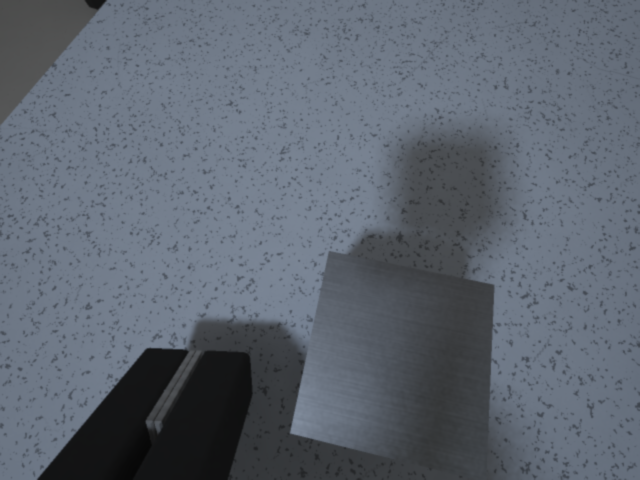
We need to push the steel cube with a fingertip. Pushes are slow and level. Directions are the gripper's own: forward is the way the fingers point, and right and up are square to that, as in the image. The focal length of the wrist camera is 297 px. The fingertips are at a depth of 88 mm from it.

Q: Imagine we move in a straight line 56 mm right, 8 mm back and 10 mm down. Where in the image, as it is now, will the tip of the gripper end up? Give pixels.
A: [391, 432]

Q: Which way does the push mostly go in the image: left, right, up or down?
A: right

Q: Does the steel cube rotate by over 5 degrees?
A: Yes
